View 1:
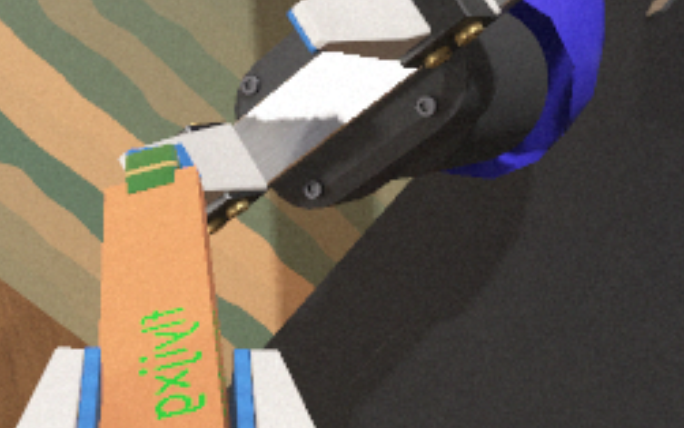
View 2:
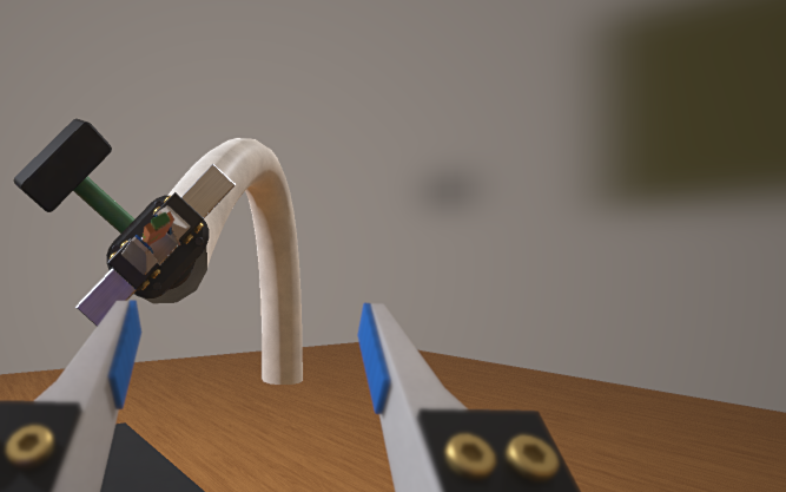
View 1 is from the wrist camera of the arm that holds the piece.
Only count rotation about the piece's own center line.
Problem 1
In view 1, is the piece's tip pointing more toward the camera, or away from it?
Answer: Away
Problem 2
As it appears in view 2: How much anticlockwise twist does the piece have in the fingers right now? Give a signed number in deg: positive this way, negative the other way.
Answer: -16
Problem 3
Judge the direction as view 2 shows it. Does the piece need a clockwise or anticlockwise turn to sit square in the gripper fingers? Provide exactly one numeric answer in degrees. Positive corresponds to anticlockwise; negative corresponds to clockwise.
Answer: +16
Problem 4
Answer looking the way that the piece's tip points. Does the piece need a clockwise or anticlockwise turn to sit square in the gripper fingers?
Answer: Clockwise
